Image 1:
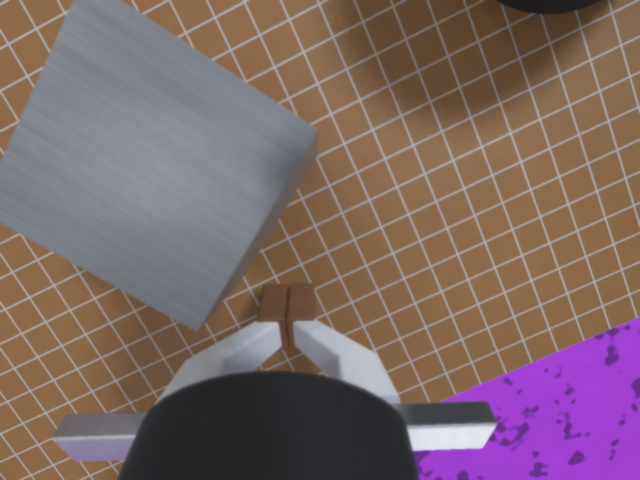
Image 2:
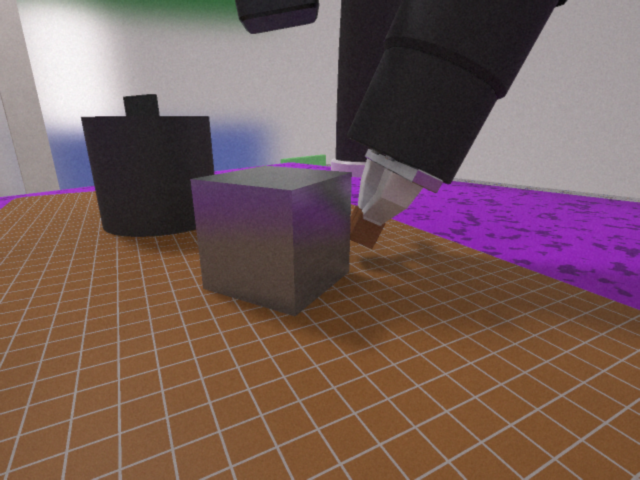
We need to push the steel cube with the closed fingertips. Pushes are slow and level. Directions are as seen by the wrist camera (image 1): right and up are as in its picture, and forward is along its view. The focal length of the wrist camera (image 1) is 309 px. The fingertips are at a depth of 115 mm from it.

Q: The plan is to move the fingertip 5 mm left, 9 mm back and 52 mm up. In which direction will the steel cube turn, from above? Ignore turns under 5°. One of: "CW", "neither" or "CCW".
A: CCW
